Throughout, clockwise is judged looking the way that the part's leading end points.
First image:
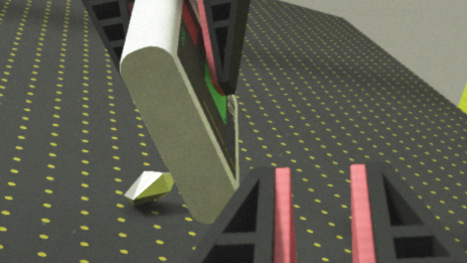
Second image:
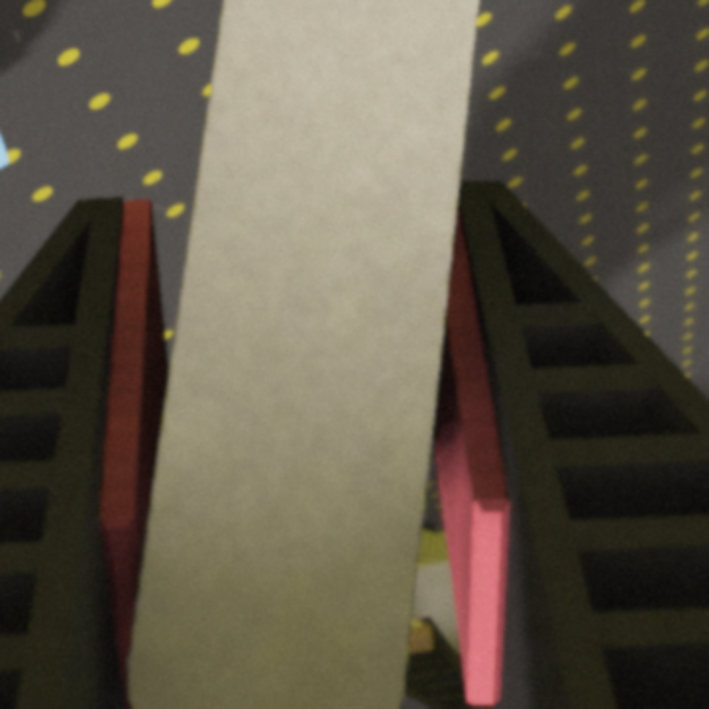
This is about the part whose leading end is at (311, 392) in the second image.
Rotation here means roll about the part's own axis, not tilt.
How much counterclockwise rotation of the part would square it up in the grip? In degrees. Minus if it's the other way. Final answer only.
10
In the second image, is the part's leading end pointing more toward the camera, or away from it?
Away
